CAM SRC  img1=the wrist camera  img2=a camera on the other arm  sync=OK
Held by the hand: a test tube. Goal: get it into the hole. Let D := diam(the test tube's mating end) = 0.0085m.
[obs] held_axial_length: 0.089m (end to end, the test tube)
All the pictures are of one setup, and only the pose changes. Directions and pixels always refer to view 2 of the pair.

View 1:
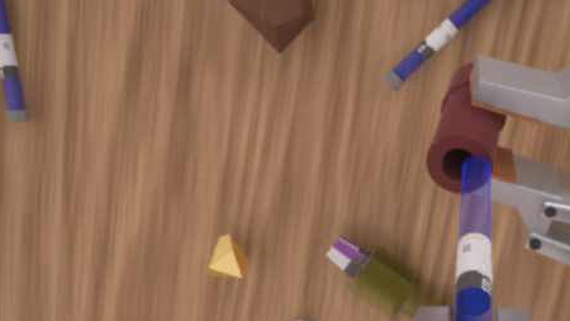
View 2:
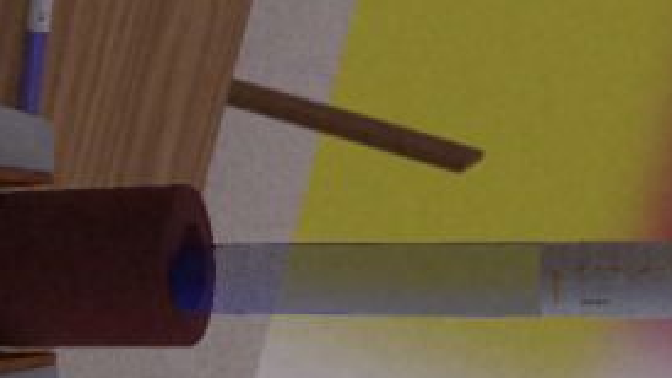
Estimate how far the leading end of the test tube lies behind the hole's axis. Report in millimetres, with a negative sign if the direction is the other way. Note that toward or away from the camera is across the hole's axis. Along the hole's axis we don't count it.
-5
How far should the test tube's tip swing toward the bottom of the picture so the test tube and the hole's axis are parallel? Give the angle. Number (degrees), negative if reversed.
1
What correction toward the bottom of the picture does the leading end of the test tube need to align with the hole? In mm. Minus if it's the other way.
-2
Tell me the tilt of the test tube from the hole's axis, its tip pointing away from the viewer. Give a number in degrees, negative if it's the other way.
5
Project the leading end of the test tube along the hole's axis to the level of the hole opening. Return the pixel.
[179, 278]

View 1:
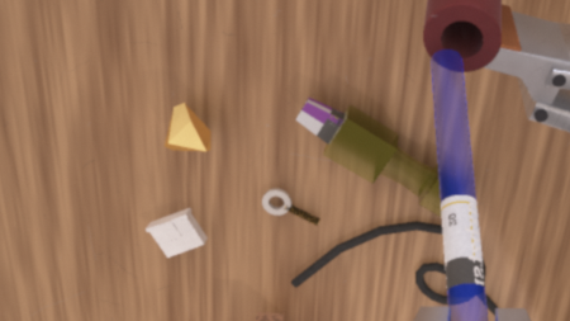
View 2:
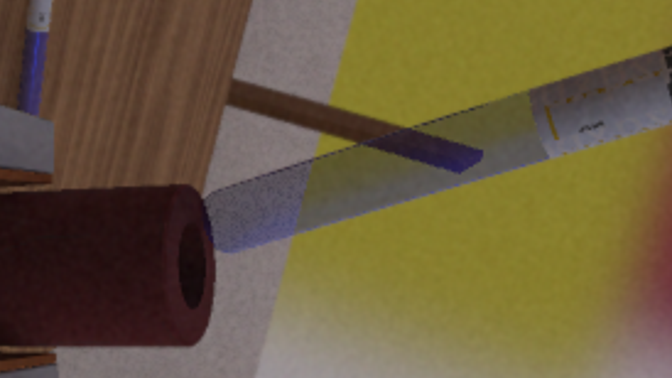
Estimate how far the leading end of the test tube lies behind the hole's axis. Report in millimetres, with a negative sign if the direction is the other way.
3
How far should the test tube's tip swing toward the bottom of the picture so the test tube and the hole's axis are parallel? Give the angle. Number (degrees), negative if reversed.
-14
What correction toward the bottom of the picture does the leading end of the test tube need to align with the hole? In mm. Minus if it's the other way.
5
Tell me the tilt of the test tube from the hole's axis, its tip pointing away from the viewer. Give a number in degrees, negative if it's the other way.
11
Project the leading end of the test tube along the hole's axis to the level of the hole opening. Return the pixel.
[198, 224]

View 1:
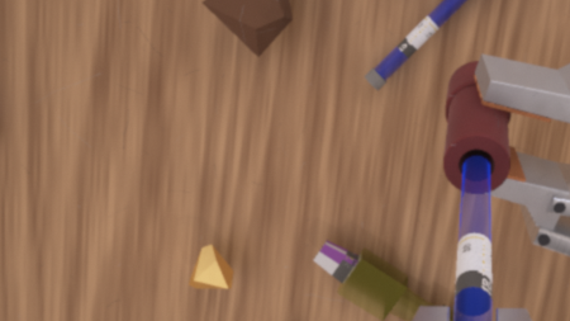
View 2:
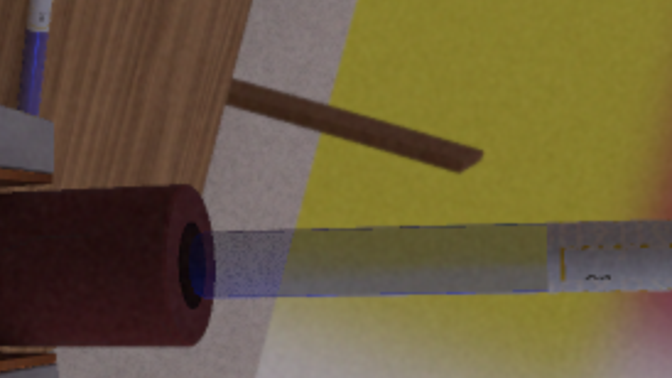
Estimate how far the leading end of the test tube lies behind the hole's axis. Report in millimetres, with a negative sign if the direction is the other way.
0
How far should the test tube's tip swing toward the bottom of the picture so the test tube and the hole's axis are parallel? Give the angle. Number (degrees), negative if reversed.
0
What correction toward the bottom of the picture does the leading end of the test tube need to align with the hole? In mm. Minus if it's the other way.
0
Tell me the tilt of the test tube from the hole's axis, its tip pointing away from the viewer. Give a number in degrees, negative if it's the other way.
0
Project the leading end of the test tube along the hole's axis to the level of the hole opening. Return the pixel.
[192, 265]

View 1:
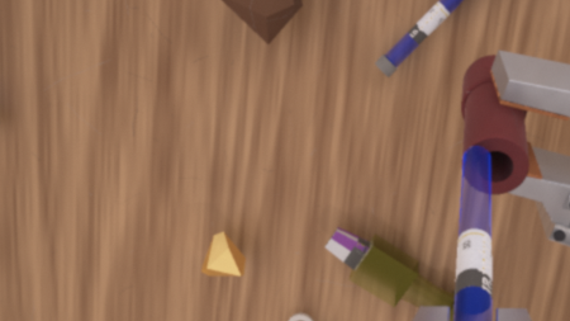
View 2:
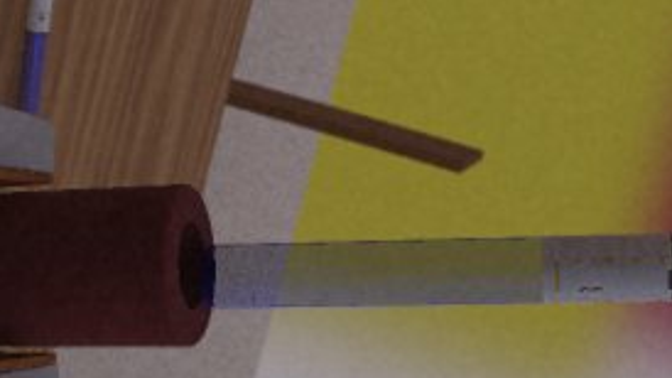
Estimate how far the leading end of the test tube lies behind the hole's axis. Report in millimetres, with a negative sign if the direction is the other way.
7
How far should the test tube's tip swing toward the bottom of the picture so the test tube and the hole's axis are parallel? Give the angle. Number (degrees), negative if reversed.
0
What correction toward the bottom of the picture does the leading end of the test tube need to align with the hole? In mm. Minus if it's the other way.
-2
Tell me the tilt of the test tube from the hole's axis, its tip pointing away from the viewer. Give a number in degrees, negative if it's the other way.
0
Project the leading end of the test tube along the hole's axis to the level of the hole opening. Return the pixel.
[207, 276]

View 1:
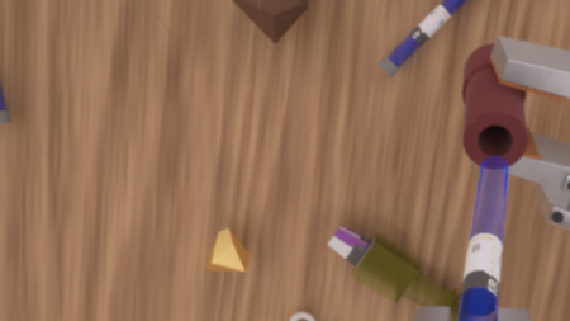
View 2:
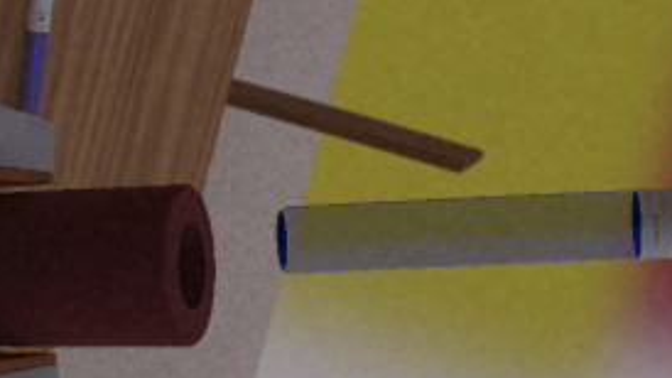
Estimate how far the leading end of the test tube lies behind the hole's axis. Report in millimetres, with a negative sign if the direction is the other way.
-1
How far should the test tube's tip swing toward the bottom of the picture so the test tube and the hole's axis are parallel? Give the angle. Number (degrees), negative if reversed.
-1
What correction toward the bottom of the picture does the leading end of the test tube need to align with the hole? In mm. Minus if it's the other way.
3
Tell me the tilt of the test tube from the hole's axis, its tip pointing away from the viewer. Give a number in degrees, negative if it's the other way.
-4
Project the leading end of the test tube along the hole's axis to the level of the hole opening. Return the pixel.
[190, 243]
